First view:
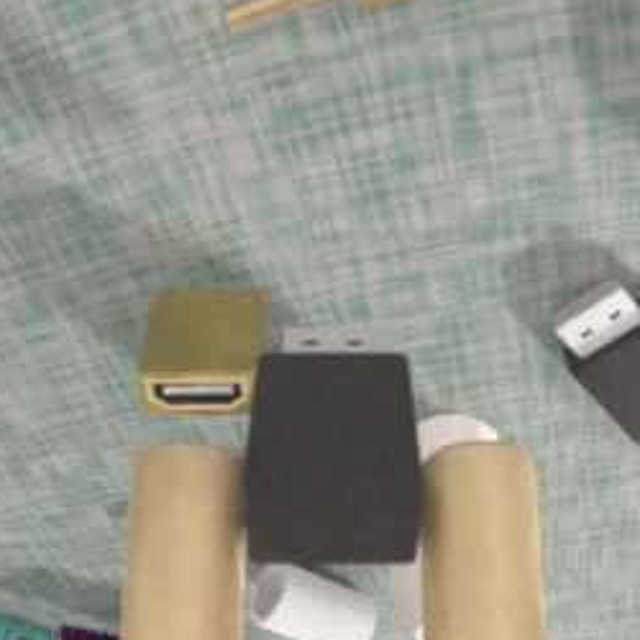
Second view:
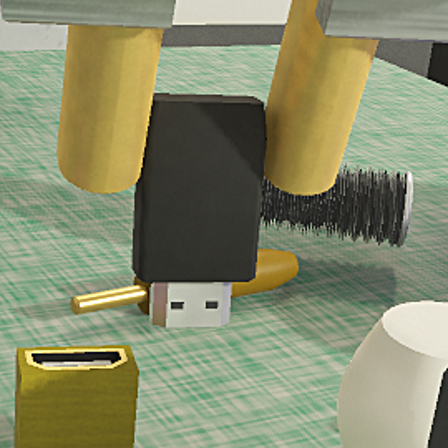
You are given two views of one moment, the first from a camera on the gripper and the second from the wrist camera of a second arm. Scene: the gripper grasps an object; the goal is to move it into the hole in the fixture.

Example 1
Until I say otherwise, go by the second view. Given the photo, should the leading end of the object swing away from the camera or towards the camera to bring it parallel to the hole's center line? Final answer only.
Away

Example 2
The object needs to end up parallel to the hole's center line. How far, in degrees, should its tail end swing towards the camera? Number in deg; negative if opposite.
5.8

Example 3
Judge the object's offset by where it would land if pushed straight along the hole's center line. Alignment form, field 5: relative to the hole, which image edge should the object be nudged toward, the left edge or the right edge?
Left edge

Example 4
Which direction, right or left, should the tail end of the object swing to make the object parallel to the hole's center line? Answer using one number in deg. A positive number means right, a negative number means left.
1.3

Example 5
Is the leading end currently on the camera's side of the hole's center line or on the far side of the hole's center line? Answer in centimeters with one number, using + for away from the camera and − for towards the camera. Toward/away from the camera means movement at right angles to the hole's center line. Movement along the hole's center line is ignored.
1.6

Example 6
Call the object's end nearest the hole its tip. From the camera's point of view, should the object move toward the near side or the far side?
Toward the near side.
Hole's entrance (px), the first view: (197, 393)
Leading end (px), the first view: (333, 339)
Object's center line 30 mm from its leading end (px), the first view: (332, 480)
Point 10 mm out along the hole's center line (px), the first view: (190, 439)
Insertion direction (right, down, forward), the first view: [0.00, -0.77, 0.64]
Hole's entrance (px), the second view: (77, 359)
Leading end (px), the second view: (190, 324)
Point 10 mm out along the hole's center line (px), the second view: (79, 304)
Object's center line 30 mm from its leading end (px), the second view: (200, 156)
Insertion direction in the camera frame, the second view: [-0.10, 0.90, 0.42]
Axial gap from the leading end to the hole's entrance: 0.0 cm
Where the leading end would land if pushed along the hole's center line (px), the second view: (190, 325)
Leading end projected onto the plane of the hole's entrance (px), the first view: (333, 337)

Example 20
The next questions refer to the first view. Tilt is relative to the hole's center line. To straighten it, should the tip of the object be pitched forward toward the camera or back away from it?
The tip should be pitched forward toward the camera.

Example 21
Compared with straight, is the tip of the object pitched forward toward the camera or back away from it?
The tip is pitched back away from the camera.

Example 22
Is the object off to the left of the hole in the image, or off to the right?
It's off to the right.

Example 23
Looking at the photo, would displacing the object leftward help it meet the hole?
Yes

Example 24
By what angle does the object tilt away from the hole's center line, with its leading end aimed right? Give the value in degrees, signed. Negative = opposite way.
0.8
